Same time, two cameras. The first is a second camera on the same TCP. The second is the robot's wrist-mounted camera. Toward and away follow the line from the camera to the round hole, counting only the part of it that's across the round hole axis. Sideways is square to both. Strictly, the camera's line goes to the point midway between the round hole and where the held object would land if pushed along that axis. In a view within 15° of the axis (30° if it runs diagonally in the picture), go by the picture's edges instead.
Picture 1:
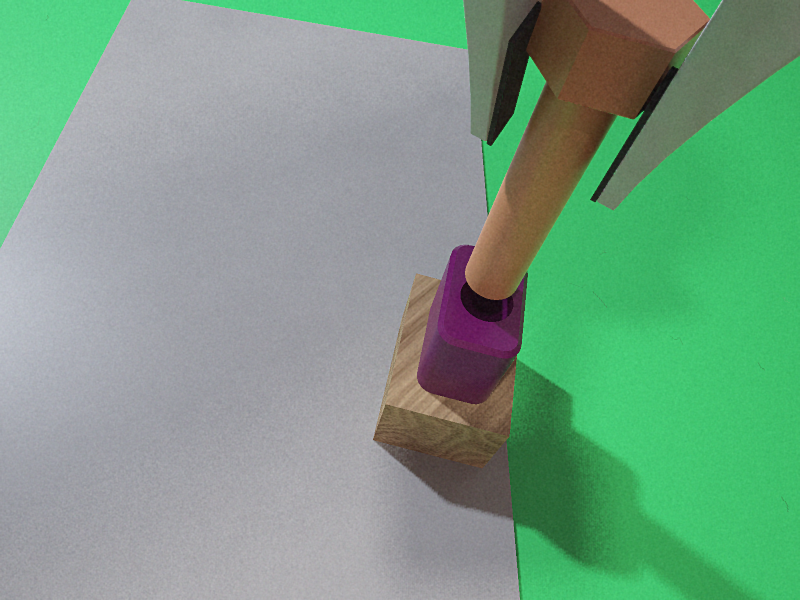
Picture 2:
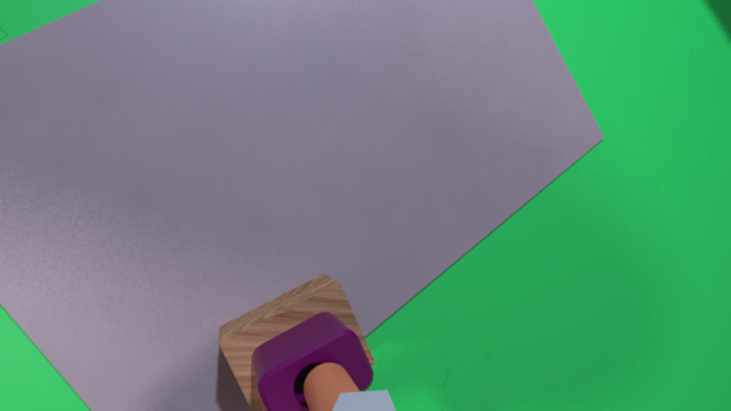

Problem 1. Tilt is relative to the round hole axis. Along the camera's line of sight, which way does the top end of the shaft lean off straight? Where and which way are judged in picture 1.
Toward the camera
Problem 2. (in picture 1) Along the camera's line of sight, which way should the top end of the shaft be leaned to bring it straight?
Away from the camera
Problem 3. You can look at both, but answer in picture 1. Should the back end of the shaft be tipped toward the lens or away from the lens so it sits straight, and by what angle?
Away from the lens, 2°
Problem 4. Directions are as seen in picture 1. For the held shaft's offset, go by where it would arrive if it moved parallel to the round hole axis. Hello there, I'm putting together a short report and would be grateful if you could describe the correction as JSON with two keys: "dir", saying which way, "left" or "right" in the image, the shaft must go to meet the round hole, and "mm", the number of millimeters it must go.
{"dir": "right", "mm": 2.1}
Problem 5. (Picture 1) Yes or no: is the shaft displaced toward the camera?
No
